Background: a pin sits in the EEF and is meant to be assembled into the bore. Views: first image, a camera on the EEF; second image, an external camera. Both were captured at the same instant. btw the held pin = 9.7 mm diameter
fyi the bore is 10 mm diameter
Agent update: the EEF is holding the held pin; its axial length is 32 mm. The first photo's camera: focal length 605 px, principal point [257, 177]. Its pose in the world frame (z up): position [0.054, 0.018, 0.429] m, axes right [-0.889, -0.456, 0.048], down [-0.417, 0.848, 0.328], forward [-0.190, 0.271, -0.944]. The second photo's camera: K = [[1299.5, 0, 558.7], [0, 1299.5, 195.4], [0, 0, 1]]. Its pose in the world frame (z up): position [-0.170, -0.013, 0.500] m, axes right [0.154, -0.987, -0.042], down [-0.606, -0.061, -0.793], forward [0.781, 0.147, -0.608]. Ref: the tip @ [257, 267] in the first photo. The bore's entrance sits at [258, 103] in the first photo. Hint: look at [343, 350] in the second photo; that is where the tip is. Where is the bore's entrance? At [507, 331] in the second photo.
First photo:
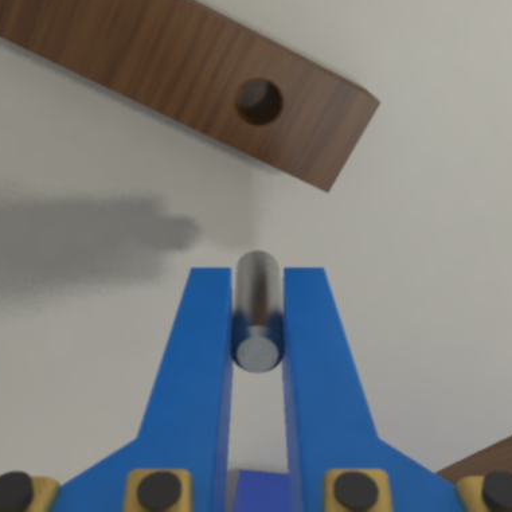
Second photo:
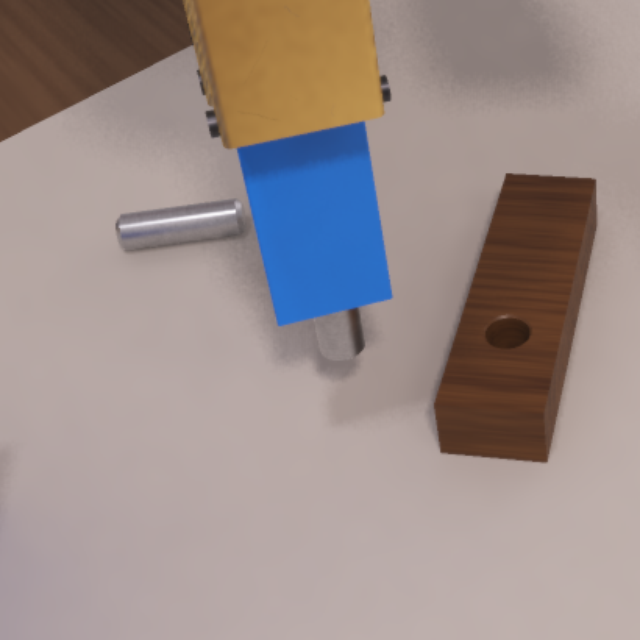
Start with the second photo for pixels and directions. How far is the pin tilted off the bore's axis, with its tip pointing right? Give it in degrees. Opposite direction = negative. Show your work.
Tip at [343, 350]
10 mm back along its center line: [336, 314]
If it were straight, that would be at [336, 315]
The difference has a component of 0.2 px left
At about 4.85 px/mm, that's 0.2 / 4.85 = 0.0 mm
Its back end leans asin(0.0 / 10) = 0° that way
Answer: 0
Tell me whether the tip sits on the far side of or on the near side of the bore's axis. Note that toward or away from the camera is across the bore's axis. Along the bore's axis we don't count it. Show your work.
The second photo: tip at [343, 350], bore at [507, 331]
The first photo: tip at [257, 267], bore at [258, 103]
Let g be the gap along the axis, d the offset away from the second photo's camera, and s the offset to the right in the second photo
s ≈ -35.7 mm
In the second photo it looks -0.6 mm out along the axis: 0.73 g + 0.68 d + 0.06 s = -0.6
In the first photo it looks -8.6 mm across the axis (right is positive): -0.93 d + 0.36 s = -8.6
Solving: g = 6.4 mm, d = -4.6 mm
Answer: Near side
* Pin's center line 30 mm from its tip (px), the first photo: [257, 346]
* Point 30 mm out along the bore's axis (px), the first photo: [267, 141]
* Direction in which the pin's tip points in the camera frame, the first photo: [0.00, -0.33, 0.95]
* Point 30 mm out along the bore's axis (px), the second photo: [498, 226]
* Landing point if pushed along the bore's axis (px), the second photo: [347, 370]
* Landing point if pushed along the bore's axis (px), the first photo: [256, 255]
